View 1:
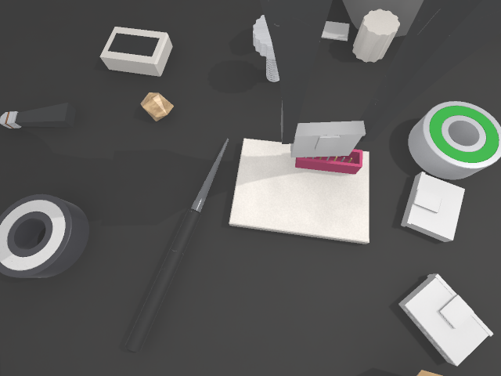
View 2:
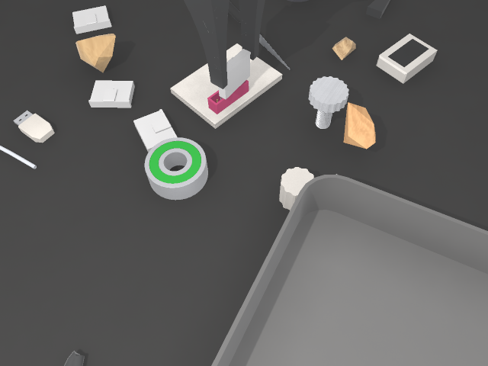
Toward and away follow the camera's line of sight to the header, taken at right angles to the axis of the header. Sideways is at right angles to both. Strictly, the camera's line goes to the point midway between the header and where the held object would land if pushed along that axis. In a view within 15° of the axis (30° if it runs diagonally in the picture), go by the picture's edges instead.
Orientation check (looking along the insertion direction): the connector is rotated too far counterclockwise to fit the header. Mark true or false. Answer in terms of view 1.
True
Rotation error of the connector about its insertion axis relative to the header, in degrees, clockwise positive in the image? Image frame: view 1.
-9
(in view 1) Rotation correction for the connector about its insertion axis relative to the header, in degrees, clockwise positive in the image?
+9
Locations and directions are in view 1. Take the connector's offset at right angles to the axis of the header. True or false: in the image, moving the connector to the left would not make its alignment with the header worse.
False
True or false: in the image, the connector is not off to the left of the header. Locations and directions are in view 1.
False
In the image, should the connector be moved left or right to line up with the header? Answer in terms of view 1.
Right
